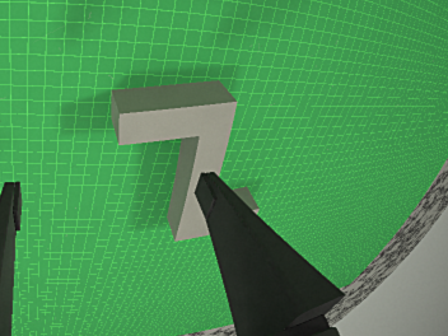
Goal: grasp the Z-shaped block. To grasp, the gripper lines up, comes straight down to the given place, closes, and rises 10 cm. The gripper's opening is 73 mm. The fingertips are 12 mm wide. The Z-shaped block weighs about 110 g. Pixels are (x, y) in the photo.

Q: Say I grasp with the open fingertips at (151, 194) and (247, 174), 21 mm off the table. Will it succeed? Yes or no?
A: Yes
